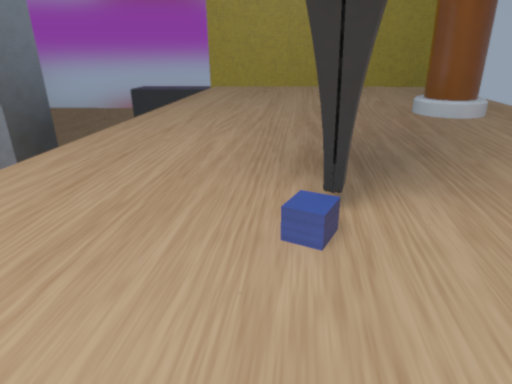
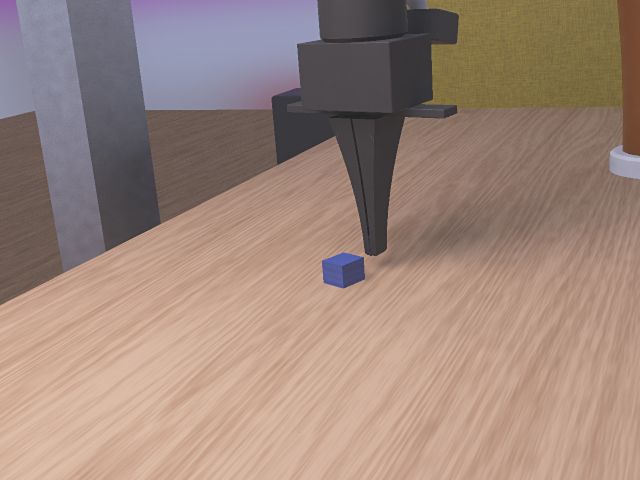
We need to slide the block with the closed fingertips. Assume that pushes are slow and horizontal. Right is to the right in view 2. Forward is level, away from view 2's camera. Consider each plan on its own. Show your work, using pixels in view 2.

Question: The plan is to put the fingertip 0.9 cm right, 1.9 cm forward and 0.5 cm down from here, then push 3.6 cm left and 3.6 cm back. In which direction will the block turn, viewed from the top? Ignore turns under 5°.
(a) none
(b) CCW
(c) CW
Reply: Center of mass: (343, 270)
Path: (386, 250) to (341, 268)
Looking along the push, its line passes 0.7 cm right of the center of mass.
Pushing on the right turns it counterclockwise.
Answer: b

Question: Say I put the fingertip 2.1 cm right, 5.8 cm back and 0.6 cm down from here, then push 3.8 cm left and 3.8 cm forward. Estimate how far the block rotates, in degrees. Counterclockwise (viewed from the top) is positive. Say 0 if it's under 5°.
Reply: Center of mass: (343, 270)
Path: (412, 285) to (356, 270)
Looking along the push, its line passes 1.0 cm right of the center of mass.
Pushing on the right turns it counterclockwise.
Answer: 23
